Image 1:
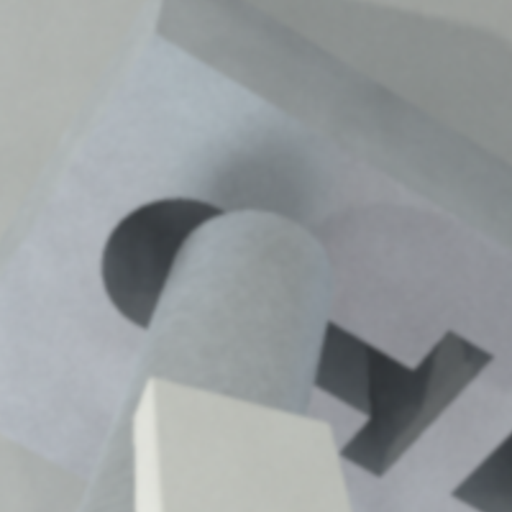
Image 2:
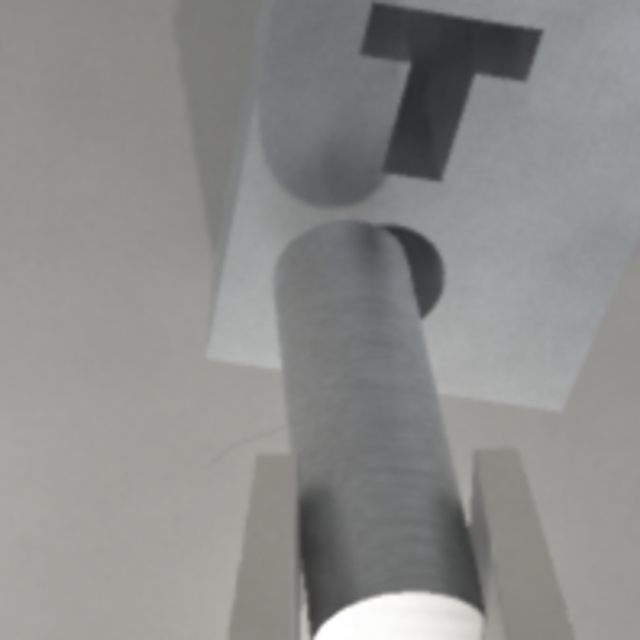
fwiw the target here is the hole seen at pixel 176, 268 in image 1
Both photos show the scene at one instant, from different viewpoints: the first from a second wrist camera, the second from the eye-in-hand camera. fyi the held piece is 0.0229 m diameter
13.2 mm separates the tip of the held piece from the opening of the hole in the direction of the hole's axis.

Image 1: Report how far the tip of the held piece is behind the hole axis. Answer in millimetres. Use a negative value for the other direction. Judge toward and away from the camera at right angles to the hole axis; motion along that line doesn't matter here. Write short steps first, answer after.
Image 1: leading end at [251, 284], hole at [176, 268]
Image 2: leading end at [339, 277], hole at [380, 282]
Let g be the gap along the axis, d the offset away from image 1's camera, and s the offset to the right in image 1
s ≈ 11.0 mm
In image 1 it looks 0.9 mm out along the axis: 0.45 g + 0.89 d - 0.05 s = 0.9
In image 2 it looks -1.7 mm out along the axis: 0.53 g - 0.11 d - 0.84 s = -1.7
Solving: g = 13.2 mm, d = -5.0 mm
Answer: -5.0
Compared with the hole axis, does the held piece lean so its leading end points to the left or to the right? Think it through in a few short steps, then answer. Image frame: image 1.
Leading end at [251, 284]
20 mm back along its center line: [229, 357]
If it were straight, that would be at [246, 354]
The difference has a component of 16.3 px to the left
At about 7.68 px/mm, that's 16.3 / 7.68 = 2.1 mm
Its back end leans asin(2.1 / 20) = 6° that way, so its leading end points to the right
Answer: right
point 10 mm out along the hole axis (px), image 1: [172, 299]
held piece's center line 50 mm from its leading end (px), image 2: [374, 489]
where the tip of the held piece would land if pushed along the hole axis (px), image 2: [336, 238]
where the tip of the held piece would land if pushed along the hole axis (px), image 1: [254, 243]
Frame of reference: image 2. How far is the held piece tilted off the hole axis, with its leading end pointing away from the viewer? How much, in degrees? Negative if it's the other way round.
-6
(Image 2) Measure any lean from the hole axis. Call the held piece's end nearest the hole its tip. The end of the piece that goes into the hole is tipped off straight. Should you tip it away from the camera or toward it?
away
